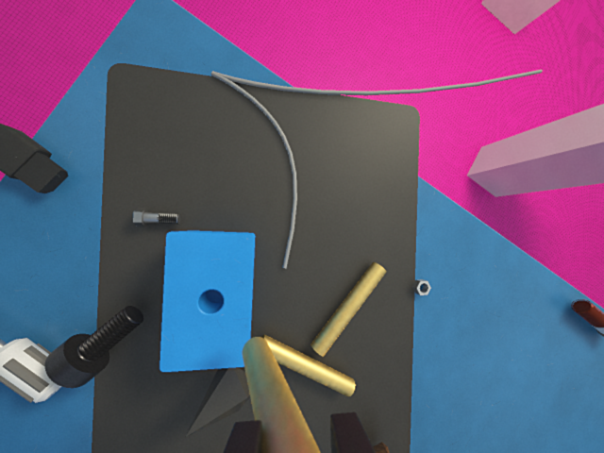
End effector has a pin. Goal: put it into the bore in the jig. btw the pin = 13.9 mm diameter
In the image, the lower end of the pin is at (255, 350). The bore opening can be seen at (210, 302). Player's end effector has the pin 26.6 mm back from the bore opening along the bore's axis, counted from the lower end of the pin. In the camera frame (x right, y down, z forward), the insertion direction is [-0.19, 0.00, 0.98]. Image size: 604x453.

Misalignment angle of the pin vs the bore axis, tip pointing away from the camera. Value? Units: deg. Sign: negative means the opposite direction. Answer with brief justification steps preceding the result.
Tip at (255, 350)
50 mm back along its center line: (277, 415)
If it were straight, that would be at (255, 432)
The difference has a component of 16.8 px towards the camera
At about 3.27 px/mm, that's 16.8 / 3.27 = 5.1 mm
Its tail end leans asin(5.1 / 50) = 6° that way, so its tip points away from the camera
So: 6
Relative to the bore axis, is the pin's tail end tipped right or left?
right
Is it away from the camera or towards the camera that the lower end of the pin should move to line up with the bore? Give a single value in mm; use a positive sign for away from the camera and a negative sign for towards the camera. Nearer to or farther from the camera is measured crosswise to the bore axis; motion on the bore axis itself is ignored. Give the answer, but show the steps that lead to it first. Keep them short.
Tip at (255, 350), bore at (210, 302)
Gap along the axis ≈ 26.6 mm
Pushed straight in, it lands at (255, 329)
Its miss has a component of 19.4 px away from the camera
Scale that way ≈ 1.65 px/mm
Offset = 19.4 / 1.65 = 11.8 mm
So: -11.8
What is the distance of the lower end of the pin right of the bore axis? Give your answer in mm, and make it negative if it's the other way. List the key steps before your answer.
Tip at (255, 350), bore at (210, 302)
Gap along the axis ≈ 26.6 mm
Pushed straight in, it lands at (255, 329)
Its miss has a component of 50.2 px right
Scale that way ≈ 1.65 px/mm
Offset = 50.2 / 1.65 = 30.4 mm
So: 30.4
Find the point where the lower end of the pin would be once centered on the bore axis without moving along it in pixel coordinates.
(201, 318)
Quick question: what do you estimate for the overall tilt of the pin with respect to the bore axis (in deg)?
9
